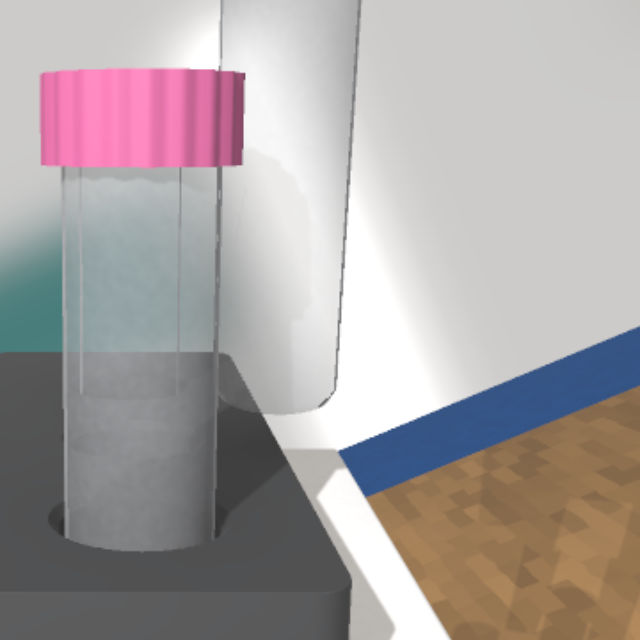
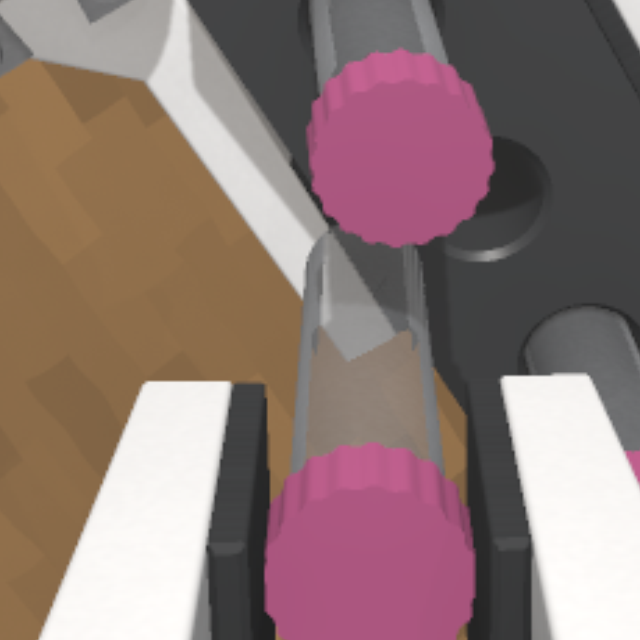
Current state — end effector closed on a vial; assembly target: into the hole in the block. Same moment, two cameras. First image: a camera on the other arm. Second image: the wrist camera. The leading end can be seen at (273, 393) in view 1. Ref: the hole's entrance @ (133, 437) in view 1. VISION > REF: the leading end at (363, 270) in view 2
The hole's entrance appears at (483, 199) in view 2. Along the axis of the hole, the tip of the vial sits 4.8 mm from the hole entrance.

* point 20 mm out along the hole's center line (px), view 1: (134, 227)
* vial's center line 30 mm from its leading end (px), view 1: (287, 58)
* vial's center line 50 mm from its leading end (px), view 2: (368, 523)
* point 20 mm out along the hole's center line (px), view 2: (512, 299)
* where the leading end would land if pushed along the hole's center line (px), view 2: (360, 247)
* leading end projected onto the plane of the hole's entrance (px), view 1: (272, 443)

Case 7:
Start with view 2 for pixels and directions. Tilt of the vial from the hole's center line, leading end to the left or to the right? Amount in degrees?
right, 2°

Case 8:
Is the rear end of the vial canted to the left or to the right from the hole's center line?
left

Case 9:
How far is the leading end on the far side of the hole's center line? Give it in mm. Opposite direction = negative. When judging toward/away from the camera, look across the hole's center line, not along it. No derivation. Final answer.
+2.3

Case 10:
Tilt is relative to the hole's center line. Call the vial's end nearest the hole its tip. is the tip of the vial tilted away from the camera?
yes

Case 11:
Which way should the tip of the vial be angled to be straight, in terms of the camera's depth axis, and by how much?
Toward the camera, 9°
